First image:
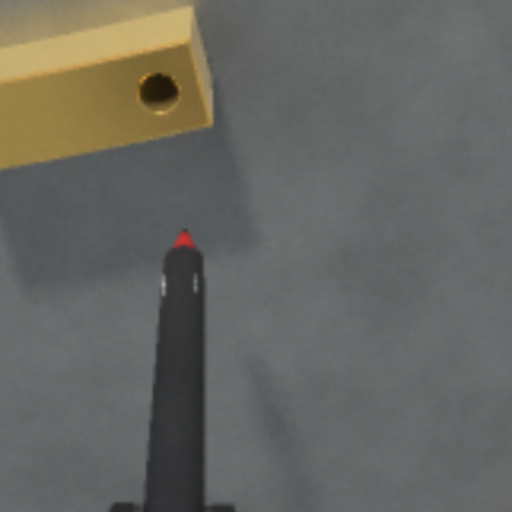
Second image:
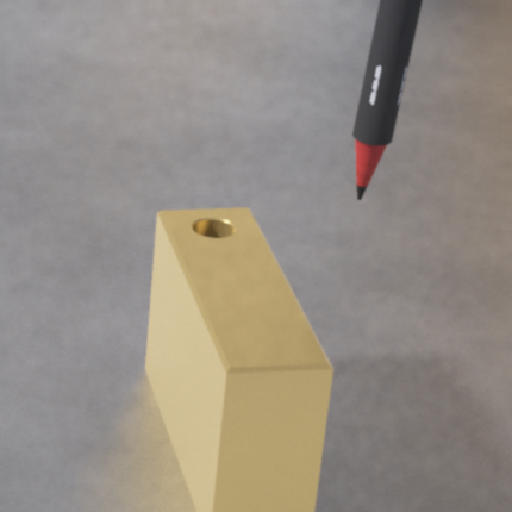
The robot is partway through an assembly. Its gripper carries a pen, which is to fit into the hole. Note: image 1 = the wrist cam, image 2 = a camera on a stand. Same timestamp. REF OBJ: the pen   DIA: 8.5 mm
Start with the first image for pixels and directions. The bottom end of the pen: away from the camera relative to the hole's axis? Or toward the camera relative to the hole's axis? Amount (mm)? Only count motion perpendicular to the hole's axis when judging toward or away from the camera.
Away, 30 mm
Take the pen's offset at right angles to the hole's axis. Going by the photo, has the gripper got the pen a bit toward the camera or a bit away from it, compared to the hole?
A bit away from the camera, 30 mm.
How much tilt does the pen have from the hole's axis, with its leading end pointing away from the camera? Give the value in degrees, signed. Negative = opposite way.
-3.8
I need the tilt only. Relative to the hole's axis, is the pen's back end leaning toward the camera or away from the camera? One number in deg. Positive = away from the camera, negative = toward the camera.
3.8
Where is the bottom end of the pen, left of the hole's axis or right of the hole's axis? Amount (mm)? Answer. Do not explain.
Right, 9 mm
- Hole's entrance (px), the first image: [158, 93]
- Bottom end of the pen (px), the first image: [185, 229]
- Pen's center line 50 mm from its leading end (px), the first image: [180, 355]
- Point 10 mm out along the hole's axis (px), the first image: [156, 105]
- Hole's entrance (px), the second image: [214, 227]
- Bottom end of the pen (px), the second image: [359, 199]
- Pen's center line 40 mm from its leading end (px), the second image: [395, 29]
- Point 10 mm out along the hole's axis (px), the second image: [217, 187]
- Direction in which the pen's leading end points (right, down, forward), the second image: [-0.08, 0.86, 0.51]
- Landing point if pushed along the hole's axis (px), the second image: [355, 226]
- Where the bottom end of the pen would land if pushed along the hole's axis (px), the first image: [185, 218]
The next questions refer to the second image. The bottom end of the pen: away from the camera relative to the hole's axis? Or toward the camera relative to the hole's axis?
Away
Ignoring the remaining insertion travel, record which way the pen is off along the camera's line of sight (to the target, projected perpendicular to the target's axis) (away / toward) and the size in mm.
Away, 8 mm
